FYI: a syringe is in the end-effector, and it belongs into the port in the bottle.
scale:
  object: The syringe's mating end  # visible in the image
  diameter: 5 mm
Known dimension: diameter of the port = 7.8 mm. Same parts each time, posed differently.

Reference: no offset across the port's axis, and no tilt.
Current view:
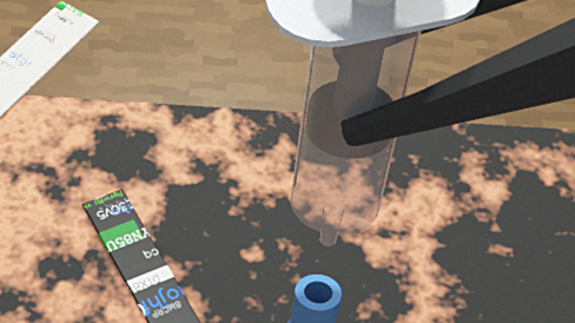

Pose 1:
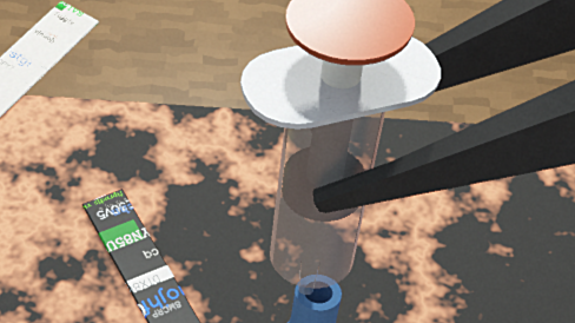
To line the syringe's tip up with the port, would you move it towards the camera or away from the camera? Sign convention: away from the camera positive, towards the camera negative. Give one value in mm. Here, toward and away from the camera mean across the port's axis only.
-0.2
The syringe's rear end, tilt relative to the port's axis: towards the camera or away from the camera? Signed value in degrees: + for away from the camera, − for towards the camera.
-1
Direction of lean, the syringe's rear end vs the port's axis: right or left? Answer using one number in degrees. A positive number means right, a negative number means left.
0
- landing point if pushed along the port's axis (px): [305, 289]
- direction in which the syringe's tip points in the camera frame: [0.02, 0.60, 0.80]

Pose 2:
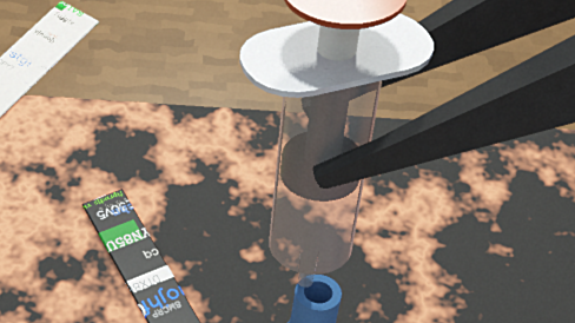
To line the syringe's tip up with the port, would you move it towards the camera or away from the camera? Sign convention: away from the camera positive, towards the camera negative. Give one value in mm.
-2.6
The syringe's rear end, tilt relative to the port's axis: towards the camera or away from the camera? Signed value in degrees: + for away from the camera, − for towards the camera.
4
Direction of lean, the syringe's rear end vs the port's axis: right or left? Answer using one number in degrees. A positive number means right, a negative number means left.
-1
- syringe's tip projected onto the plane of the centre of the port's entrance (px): [305, 282]
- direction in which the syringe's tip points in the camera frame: [0.02, 0.67, 0.74]

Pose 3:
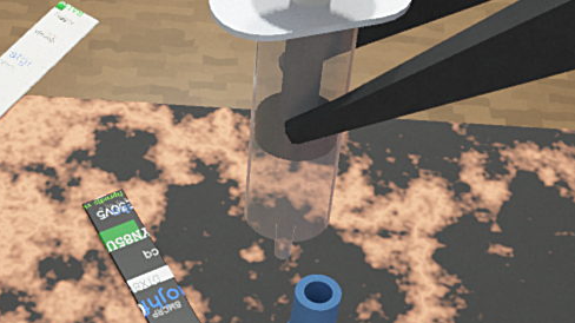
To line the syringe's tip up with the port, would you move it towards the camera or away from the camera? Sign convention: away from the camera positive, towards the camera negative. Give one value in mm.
0.0
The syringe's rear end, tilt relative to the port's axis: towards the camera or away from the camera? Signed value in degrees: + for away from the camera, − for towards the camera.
6
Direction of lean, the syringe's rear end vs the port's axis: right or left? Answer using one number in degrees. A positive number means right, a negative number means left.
-1
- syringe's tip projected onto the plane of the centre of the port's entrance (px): [278, 286]
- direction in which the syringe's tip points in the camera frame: [0.02, 0.70, 0.72]

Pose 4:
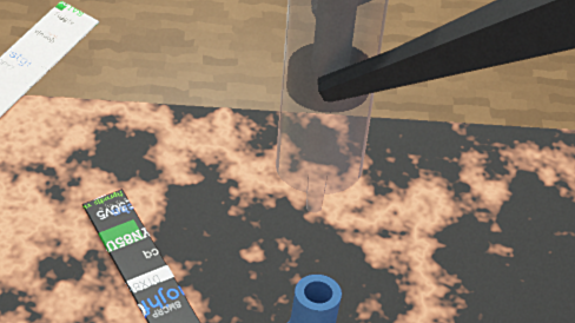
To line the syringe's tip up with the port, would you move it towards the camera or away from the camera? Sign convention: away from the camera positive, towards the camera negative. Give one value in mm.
-10.9
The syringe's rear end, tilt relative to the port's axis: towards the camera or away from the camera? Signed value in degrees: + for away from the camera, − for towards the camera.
4
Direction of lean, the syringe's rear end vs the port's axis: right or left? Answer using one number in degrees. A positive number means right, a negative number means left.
-2
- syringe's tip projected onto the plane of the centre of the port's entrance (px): [305, 259]
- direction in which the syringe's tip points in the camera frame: [0.04, 0.67, 0.74]

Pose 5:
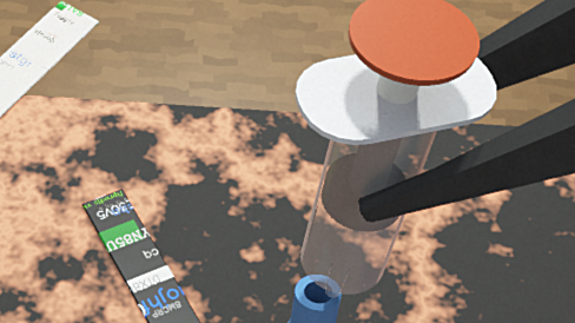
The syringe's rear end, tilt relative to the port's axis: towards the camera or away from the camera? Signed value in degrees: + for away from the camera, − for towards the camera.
-3
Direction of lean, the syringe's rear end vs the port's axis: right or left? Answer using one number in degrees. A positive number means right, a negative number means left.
4
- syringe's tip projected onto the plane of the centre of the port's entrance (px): [331, 294]
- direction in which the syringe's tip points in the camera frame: [-0.03, 0.56, 0.83]

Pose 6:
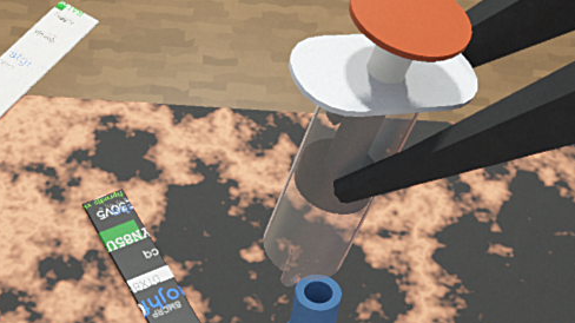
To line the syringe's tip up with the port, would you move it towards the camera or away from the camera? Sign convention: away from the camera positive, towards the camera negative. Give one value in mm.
-1.9
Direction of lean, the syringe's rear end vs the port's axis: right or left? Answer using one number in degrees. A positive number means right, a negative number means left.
11
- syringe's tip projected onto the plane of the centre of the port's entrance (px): [287, 282]
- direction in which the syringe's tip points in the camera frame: [-0.18, 0.59, 0.79]

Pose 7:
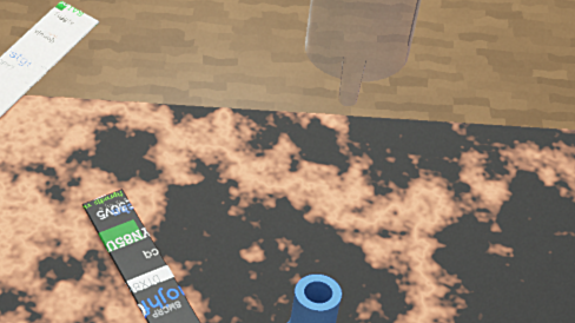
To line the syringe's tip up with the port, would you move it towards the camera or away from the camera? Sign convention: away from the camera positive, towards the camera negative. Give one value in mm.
0.3
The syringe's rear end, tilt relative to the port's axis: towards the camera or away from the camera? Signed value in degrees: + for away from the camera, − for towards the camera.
0
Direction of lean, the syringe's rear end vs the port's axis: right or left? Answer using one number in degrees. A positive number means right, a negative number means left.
0
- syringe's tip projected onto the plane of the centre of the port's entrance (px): [313, 292]
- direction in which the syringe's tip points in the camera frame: [0.02, 0.62, 0.79]
